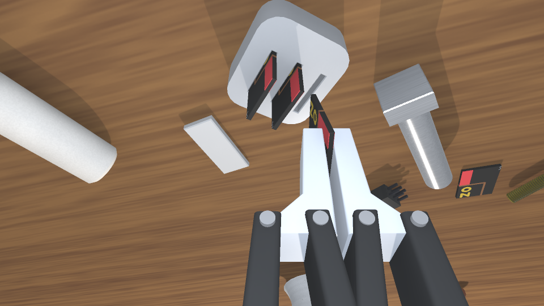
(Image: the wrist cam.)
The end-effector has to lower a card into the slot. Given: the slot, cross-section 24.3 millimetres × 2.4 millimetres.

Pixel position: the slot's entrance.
[308, 94]
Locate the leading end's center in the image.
[311, 119]
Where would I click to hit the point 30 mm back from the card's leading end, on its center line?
[327, 157]
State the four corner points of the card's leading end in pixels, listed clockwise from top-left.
[310, 94], [315, 93], [312, 141], [307, 142]
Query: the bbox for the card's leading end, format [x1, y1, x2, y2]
[307, 93, 315, 142]
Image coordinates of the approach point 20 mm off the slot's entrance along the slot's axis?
[312, 123]
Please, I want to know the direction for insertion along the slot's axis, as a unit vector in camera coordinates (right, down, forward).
[0.00, -0.74, 0.68]
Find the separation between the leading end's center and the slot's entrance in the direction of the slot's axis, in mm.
17.2 mm
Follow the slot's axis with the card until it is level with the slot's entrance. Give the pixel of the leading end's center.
[308, 94]
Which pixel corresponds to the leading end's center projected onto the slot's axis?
[311, 118]
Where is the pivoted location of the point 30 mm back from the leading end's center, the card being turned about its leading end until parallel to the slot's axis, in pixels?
[317, 171]
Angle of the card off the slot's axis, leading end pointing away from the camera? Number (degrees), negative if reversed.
12
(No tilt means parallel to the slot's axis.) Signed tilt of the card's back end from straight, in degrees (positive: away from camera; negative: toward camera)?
-12°
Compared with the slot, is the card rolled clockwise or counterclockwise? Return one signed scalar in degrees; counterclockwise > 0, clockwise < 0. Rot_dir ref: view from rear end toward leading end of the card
28
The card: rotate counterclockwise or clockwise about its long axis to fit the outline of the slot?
Clockwise
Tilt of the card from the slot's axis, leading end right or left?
Left
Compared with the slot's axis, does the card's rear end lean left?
No
